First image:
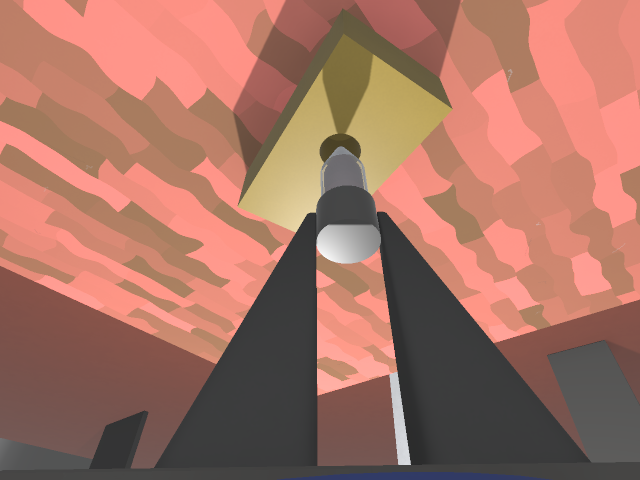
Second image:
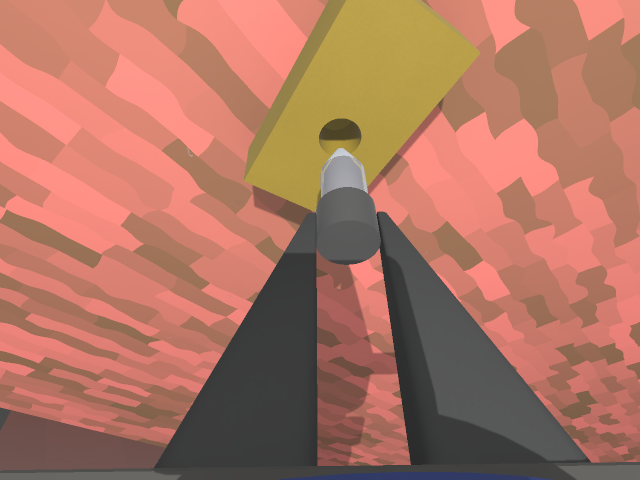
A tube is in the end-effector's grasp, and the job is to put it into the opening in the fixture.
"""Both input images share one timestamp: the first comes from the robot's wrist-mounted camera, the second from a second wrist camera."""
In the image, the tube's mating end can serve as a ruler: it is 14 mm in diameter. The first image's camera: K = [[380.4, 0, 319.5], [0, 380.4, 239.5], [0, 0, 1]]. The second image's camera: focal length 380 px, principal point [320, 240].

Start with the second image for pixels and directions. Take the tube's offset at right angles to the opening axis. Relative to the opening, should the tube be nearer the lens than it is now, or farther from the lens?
Nearer
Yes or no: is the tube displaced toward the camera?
No
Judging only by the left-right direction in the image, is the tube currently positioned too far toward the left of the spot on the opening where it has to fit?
Yes
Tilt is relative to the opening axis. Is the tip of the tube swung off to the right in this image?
Yes.
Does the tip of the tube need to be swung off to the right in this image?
No.
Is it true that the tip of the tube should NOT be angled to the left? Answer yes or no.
no
